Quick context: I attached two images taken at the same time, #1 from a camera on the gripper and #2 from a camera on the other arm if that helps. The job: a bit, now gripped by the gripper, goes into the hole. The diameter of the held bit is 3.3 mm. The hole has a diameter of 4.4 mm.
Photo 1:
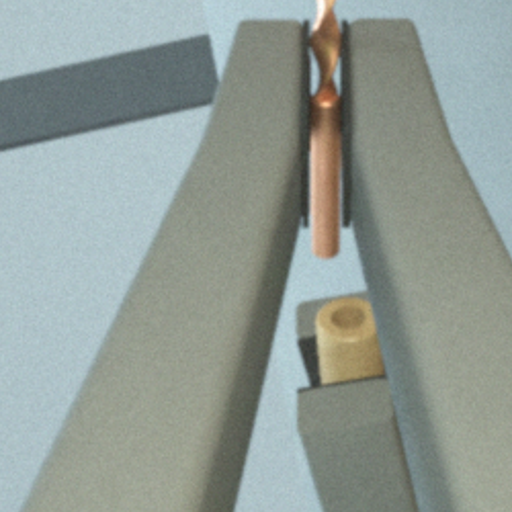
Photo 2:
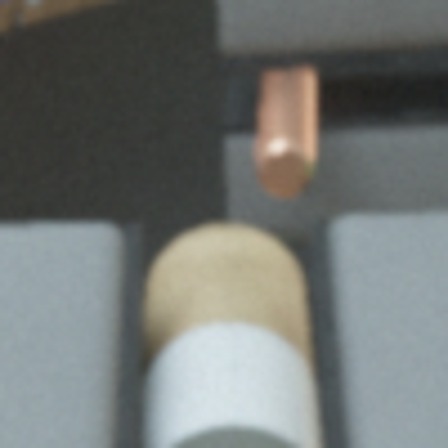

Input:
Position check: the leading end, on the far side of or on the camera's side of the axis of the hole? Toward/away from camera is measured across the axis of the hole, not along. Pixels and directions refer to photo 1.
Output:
camera's side
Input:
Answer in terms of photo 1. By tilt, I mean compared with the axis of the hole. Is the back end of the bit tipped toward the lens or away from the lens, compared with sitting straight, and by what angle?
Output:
Toward the lens, 2.5°
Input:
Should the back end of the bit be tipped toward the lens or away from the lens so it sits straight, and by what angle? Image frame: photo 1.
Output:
Away from the lens, 2.5°
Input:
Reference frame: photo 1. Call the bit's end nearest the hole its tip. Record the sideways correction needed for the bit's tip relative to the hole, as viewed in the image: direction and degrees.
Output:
Right, 3.7°
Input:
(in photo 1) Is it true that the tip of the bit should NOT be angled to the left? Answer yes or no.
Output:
yes
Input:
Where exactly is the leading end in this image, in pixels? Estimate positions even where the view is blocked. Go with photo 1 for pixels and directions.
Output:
(326, 251)
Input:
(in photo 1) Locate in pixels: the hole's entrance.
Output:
(348, 317)
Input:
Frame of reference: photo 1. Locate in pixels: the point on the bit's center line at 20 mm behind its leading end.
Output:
(325, 111)
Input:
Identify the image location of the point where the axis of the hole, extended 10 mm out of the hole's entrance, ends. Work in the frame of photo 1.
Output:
(343, 255)
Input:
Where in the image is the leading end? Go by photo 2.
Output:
(285, 170)
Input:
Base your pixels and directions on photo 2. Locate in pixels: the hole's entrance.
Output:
(225, 296)
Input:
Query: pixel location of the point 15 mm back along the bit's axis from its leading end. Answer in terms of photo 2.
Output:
(286, 104)
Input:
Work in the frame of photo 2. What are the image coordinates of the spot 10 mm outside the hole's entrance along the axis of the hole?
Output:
(222, 227)
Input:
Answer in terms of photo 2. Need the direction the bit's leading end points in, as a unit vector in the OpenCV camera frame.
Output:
[-0.06, 0.40, -0.91]
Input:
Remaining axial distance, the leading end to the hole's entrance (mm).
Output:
14 mm
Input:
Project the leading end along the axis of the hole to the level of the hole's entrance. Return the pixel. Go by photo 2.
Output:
(294, 260)
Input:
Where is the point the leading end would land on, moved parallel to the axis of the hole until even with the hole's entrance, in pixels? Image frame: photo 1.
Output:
(333, 338)
